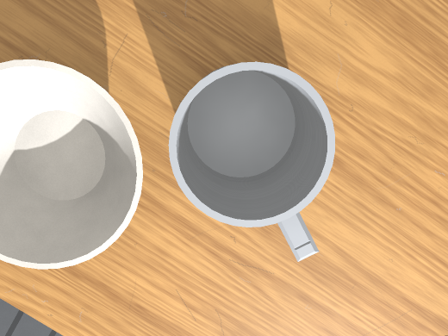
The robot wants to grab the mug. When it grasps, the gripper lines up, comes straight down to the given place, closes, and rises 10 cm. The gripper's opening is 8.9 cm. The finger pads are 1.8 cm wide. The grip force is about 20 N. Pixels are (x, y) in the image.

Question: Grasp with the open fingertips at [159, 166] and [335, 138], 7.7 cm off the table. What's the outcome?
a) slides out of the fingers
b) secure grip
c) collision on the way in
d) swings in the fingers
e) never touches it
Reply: b
